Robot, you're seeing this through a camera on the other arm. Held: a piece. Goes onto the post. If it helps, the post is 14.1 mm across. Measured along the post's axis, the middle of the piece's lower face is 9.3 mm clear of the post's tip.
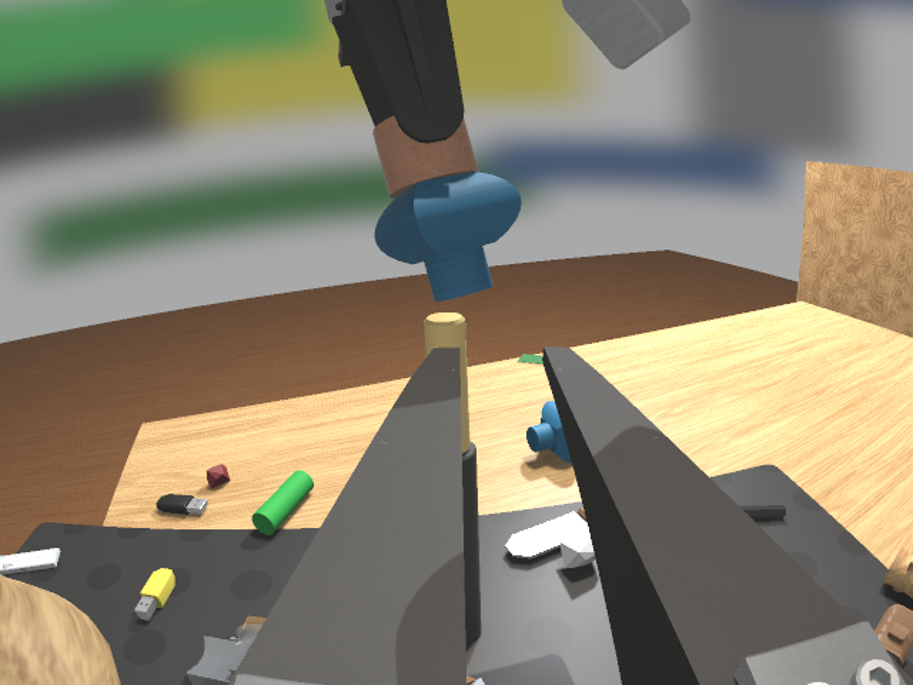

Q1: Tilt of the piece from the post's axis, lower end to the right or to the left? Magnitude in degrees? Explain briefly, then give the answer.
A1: Lower end at [463, 293]
30 mm back along its center line: [439, 203]
If it were straight, that would be at [459, 199]
The difference has a component of 20.5 px to the left
At about 3.2 px/mm, that's 20.5 / 3.2 = 6.4 mm
Its top leans asin(6.4 / 30) = 12° that way, so its lower end points to the right
So: 12 deg right

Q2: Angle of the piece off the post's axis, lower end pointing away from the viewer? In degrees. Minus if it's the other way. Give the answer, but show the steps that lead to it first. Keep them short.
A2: If it were straight, the piece would be seen about 76° from end-on
It's seen about 86° from end-on
Its top leans 86 - 76 = 10° away from the viewer, so its lower end points toward the viewer
So: -10

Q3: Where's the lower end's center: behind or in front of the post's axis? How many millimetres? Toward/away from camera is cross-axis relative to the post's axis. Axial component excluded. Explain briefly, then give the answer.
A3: Lower end at [463, 293], post at [444, 316]
Gap along the axis ≈ 9.3 mm
Pushed straight on, it lands at [465, 321]
Its miss has a component of 5.6 px toward the viewer
Scale that way ≈ 0.85 px/mm
Offset = 5.6 / 0.85 = 6.6 mm
So: 6.6 mm in front

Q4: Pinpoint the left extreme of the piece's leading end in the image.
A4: [434, 301]

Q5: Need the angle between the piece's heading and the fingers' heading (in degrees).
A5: 0
